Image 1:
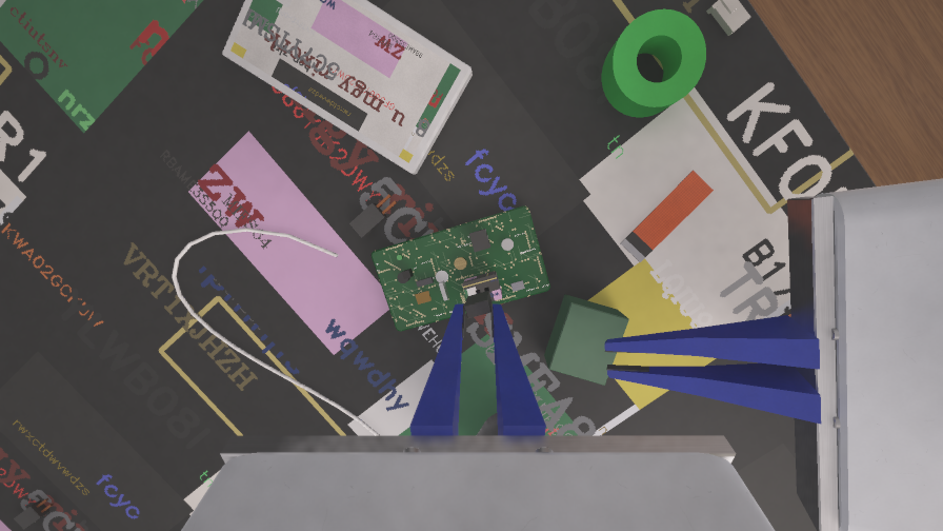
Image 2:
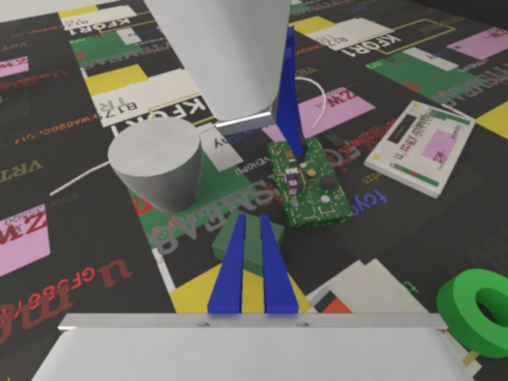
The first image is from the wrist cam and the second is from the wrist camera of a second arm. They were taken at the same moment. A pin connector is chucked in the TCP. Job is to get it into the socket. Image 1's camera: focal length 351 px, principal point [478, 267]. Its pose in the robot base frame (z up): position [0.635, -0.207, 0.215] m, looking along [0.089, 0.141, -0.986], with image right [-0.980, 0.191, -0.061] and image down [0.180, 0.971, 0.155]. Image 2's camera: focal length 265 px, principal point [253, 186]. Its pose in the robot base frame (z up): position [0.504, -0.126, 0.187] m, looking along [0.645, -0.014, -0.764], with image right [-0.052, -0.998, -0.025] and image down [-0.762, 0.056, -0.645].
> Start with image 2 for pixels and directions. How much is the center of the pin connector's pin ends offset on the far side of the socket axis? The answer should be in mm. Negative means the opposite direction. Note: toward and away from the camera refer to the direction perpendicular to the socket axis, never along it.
0
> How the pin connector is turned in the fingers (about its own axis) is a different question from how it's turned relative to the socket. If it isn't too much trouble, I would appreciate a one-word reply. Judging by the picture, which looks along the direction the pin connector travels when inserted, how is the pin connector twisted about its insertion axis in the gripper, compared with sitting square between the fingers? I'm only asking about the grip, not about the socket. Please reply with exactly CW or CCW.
CCW
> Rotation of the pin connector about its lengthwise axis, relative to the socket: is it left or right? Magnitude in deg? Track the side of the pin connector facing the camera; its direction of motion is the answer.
0 degrees
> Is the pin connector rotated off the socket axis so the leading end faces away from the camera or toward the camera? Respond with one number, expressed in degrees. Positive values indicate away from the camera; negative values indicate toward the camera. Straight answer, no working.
0
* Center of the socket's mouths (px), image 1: [482, 290]
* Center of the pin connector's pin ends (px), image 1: [480, 294]
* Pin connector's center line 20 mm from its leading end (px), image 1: [478, 303]
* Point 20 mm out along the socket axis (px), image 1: [480, 299]
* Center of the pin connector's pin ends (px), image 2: [297, 168]
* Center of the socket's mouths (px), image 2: [296, 175]
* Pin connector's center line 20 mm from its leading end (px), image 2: [300, 150]
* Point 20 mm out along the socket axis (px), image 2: [298, 158]
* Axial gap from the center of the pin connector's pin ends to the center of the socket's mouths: 8 mm
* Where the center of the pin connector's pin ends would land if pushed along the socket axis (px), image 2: [296, 175]
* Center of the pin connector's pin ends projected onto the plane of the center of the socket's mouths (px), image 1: [481, 290]
